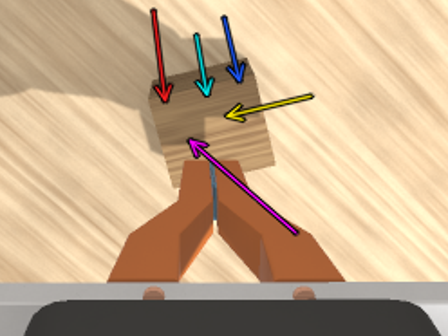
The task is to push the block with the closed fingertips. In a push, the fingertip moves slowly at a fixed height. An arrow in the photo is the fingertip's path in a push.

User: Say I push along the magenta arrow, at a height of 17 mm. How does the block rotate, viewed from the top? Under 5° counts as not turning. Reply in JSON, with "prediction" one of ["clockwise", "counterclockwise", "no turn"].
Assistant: {"prediction": "clockwise"}
